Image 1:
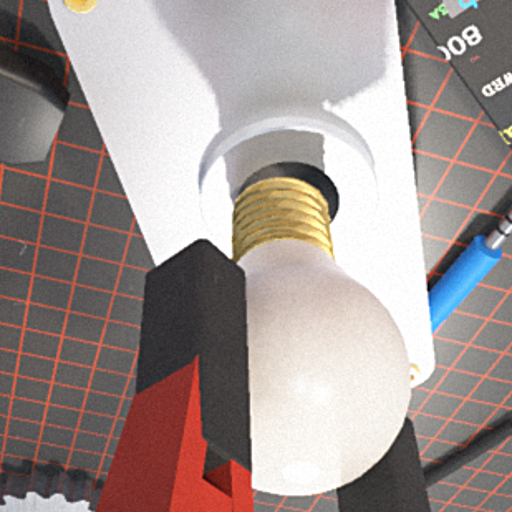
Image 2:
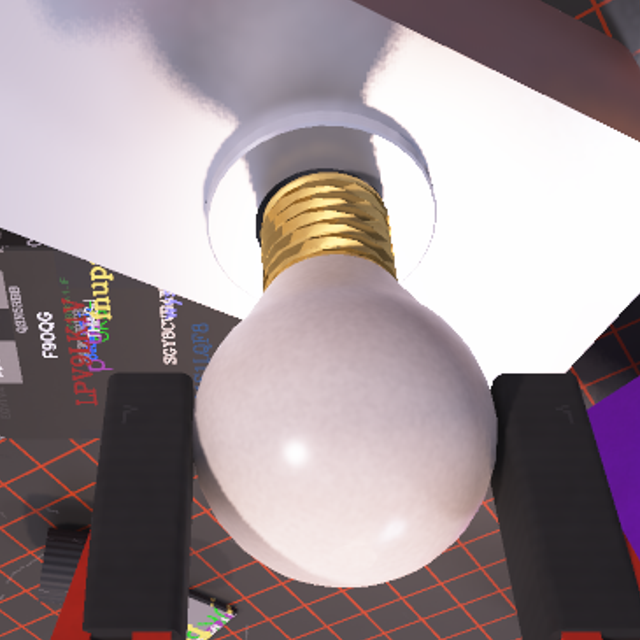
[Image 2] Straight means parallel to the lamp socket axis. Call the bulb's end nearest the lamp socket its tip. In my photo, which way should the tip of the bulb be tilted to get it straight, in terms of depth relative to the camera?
Away from the camera
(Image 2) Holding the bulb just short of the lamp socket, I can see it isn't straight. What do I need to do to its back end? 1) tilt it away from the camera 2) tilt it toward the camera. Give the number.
2
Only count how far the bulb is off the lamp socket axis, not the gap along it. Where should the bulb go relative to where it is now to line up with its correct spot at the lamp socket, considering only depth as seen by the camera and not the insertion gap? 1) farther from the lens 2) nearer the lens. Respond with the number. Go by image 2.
1
